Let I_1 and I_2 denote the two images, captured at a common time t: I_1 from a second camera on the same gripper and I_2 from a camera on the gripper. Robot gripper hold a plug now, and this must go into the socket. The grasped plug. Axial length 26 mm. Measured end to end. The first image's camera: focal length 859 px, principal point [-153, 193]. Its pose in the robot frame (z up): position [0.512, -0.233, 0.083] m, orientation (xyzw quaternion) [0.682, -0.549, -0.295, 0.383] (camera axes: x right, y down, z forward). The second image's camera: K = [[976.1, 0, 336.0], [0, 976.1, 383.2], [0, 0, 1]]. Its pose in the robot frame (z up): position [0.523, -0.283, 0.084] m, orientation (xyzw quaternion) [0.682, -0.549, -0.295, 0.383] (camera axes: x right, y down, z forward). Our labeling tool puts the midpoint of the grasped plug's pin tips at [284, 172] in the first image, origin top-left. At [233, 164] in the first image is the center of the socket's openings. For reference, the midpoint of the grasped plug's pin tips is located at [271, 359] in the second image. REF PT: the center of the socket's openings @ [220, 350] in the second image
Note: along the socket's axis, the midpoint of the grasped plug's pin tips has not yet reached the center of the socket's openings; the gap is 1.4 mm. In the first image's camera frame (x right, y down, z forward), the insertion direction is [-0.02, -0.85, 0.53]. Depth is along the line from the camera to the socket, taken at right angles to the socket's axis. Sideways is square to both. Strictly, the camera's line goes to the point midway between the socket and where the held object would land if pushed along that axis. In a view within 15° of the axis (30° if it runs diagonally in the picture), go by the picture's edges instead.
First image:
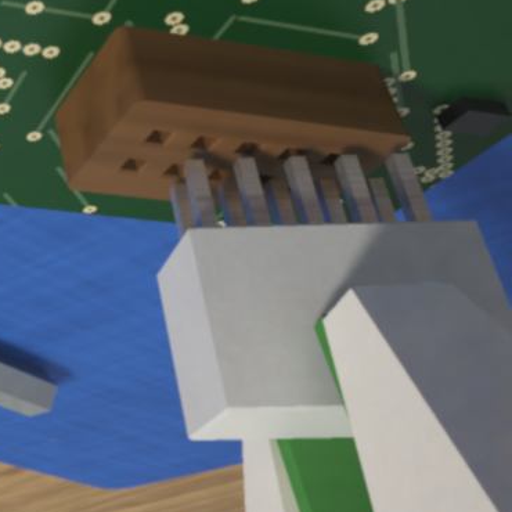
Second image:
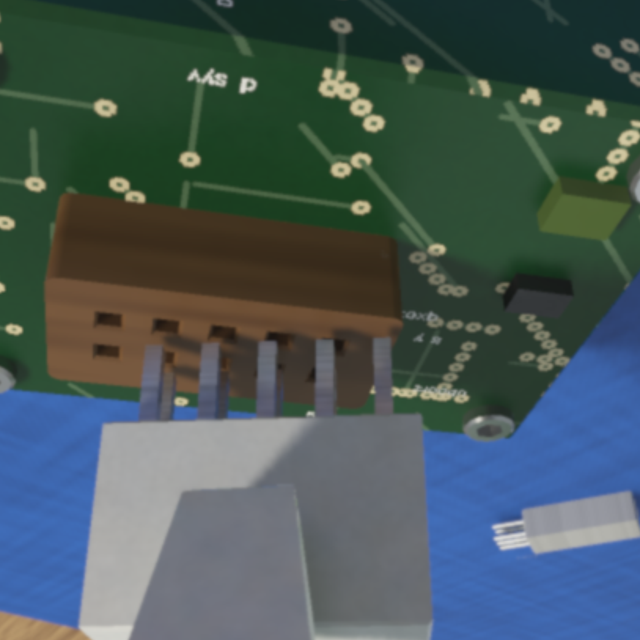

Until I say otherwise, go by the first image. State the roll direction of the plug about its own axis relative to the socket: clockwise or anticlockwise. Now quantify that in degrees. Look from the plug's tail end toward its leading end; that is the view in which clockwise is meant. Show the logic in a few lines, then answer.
Across its leading end, its midline runs from [178, 176] to [391, 169]
Matched to the socket, that would run from [190, 161] to [373, 183]
So it's rolled about 16° anticlockwise
Final answer: 16° anticlockwise
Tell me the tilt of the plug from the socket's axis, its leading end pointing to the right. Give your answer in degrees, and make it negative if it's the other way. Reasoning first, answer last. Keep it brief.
Leading end at [284, 172]
10 mm back along its center line: [309, 260]
If it were straight, that would be at [313, 257]
The difference has a component of 4.9 px to the left
At about 11.34 px/mm, that's 4.9 / 11.34 = 0.4 mm
Its tail end leans asin(0.4 / 10) = 2° that way, so its leading end points to the right
Final answer: 2
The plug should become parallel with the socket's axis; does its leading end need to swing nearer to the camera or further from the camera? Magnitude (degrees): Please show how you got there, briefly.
Leading end at [284, 172]
10 mm back along its center line: [309, 260]
If it were straight, that would be at [313, 257]
The difference has a component of 2.0 px further from the camera
At about 4.16 px/mm, that's 2.0 / 4.16 = 0.5 mm
Its tail end leans asin(0.5 / 10) = 3° that way, so its leading end points nearer to the camera
Final answer: 3° further
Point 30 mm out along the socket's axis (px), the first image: [322, 449]
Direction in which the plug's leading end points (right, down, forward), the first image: [-0.01, -0.88, 0.48]
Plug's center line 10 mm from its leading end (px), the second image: [268, 459]
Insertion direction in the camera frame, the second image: [-0.02, -0.85, 0.53]
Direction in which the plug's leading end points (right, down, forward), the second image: [-0.01, -0.88, 0.48]
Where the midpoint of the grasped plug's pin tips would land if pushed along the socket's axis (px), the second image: [271, 346]
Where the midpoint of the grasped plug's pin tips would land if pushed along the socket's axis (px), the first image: [280, 161]
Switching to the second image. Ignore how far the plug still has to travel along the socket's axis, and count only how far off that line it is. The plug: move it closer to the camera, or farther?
Farther
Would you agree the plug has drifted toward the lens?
Yes
